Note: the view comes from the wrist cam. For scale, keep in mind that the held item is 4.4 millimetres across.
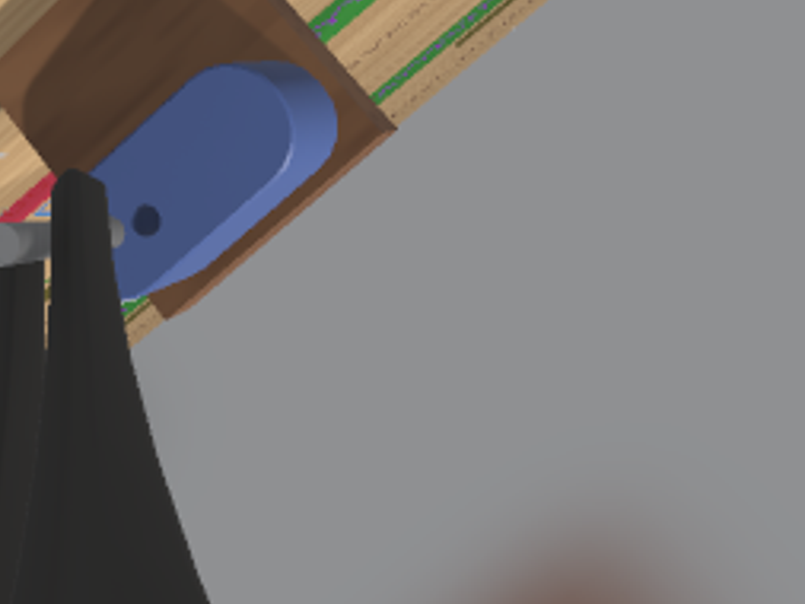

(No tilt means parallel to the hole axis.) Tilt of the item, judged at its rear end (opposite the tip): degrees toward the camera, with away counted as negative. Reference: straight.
14°
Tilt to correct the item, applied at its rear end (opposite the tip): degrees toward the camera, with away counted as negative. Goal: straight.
-14°
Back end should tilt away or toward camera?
away
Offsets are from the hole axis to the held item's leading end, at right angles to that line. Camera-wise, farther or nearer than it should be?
Farther
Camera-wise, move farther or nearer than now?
Nearer
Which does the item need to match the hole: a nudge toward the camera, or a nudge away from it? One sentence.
It needs a nudge toward the camera.
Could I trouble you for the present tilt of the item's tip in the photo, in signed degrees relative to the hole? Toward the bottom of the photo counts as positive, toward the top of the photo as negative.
+2°
